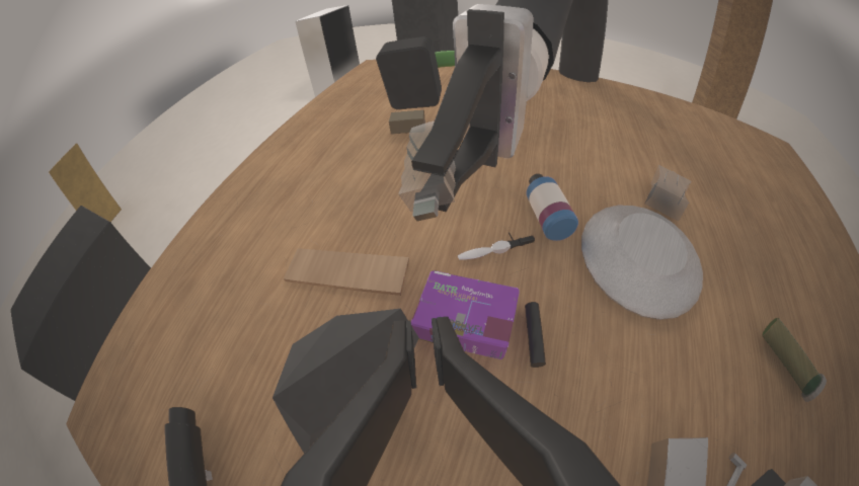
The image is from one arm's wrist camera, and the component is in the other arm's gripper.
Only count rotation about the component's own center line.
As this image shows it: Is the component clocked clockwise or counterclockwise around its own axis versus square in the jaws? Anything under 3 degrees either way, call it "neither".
Counterclockwise
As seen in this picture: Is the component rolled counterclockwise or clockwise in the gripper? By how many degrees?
Counterclockwise, 18 degrees
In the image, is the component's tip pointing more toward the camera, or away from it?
Toward
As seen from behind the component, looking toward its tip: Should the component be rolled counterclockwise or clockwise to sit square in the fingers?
Counterclockwise
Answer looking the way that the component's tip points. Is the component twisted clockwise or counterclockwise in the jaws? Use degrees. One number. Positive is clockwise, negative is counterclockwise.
18
